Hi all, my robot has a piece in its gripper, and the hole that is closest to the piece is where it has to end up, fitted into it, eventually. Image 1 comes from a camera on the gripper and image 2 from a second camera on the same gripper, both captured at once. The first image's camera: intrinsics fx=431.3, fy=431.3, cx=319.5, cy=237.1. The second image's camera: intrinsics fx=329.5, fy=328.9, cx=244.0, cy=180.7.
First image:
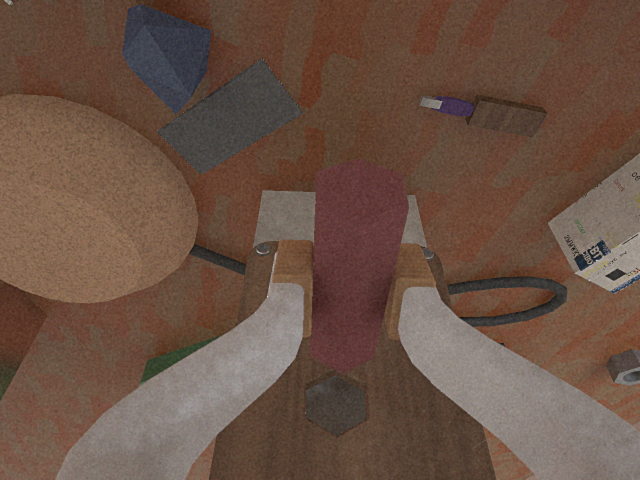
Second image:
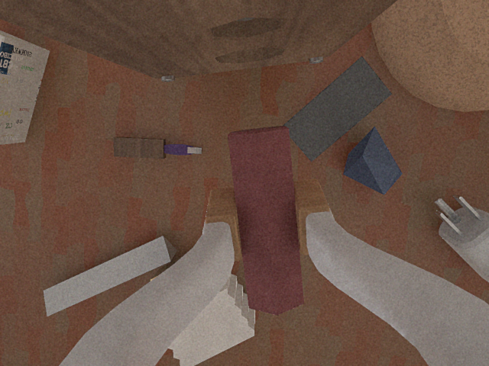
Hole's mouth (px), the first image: (336, 399)
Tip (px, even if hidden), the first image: (341, 342)
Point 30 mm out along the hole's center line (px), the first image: (343, 342)
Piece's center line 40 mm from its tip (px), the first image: (355, 227)
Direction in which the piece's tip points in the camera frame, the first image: [-0.03, 0.71, 0.70]
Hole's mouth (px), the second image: (247, 30)
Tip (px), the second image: (257, 129)
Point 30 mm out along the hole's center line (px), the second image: (260, 153)
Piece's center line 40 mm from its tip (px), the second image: (272, 268)
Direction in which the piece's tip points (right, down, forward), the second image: [-0.11, -0.98, -0.19]
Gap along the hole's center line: 23.8 mm
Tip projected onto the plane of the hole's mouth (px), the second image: (247, 34)
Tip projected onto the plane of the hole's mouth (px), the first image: (335, 386)

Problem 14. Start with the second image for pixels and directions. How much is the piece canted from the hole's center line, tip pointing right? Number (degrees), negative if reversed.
0

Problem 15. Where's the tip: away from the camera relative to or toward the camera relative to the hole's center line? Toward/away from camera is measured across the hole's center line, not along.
Away

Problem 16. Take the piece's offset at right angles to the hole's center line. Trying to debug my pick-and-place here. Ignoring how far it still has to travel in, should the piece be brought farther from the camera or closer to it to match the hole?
Closer
